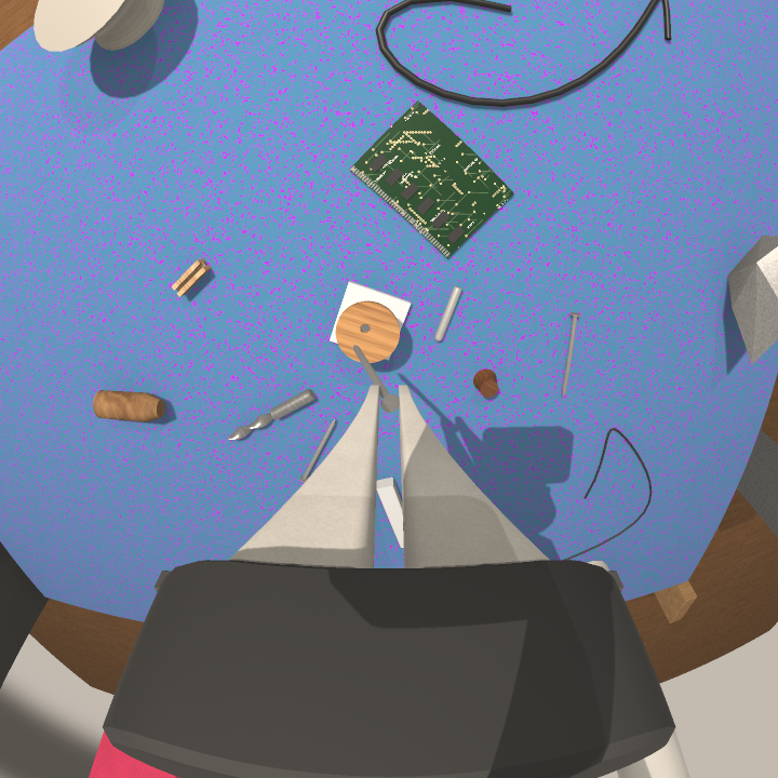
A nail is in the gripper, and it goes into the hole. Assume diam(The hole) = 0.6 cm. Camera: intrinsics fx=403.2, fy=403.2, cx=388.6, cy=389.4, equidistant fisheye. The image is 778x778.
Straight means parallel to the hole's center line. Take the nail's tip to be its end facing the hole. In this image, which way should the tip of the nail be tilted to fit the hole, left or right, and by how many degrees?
Right, 15.6 degrees

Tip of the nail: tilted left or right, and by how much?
Left by 15.6°

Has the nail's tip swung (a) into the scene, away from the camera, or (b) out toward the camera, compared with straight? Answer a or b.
a

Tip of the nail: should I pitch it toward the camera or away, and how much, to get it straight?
Toward, 4.3°

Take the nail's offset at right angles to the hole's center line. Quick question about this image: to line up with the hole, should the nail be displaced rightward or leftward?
It should be displaced rightward.

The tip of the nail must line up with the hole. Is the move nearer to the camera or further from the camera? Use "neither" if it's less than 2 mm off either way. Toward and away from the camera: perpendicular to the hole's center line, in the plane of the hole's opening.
further

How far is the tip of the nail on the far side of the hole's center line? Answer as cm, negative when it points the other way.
-0.38

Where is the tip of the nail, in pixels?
(354, 345)

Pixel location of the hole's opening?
(365, 329)

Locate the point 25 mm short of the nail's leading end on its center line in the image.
(364, 361)

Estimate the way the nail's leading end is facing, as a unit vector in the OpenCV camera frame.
[-0.28, -0.42, 0.86]

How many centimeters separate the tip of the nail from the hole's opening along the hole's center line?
4.15 cm

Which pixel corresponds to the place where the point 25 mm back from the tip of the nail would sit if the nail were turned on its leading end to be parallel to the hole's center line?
(350, 363)

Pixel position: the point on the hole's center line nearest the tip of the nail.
(361, 353)

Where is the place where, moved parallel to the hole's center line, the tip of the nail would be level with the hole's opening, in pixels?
(359, 322)
